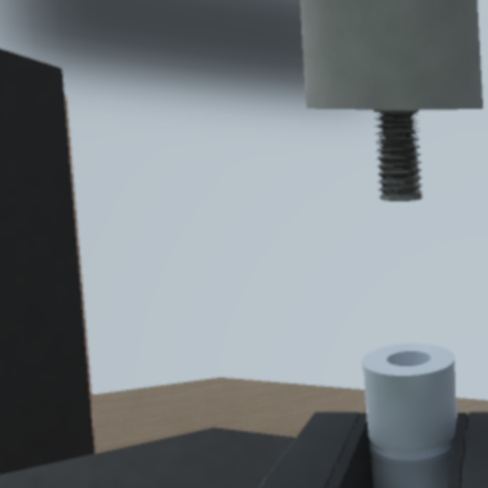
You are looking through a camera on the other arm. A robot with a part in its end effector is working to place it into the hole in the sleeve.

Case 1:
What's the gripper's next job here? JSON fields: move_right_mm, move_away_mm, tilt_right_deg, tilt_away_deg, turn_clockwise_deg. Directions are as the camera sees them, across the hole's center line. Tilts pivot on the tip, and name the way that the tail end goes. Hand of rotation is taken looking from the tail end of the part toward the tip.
{"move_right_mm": -0.2, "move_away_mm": 0.1, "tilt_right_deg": 0, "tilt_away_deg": 0, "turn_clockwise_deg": 0}
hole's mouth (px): (408, 358)
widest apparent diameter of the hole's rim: 45 px
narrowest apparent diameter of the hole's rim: 15 px
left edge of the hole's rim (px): (386, 359)
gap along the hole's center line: 22.6 mm
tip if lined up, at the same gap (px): (399, 198)
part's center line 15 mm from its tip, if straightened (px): (393, 72)
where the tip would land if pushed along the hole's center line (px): (410, 358)
